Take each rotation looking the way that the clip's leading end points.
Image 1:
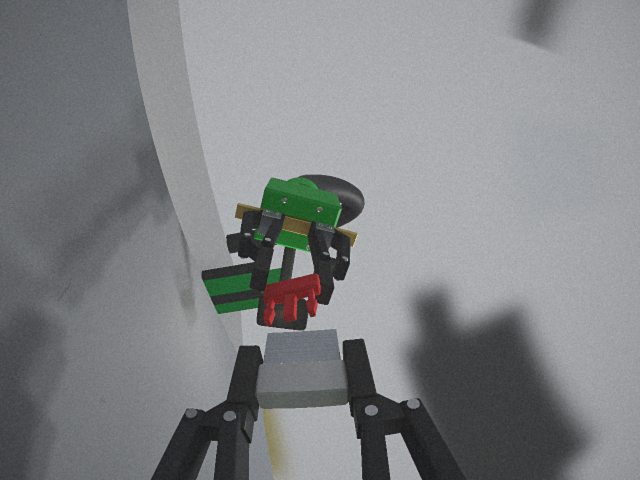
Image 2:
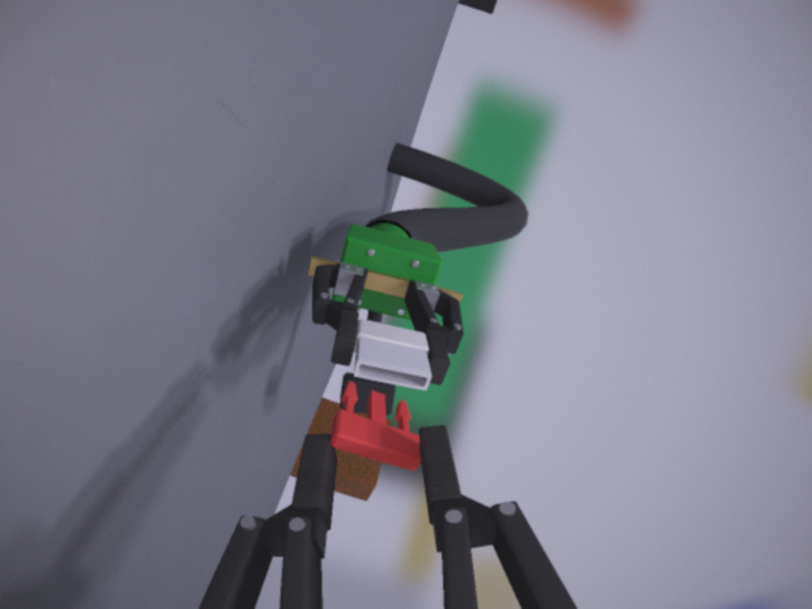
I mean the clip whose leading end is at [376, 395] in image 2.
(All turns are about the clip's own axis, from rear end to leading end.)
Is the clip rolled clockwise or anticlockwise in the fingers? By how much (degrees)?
30.4 degrees clockwise

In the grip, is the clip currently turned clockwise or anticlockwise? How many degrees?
30.4 degrees clockwise
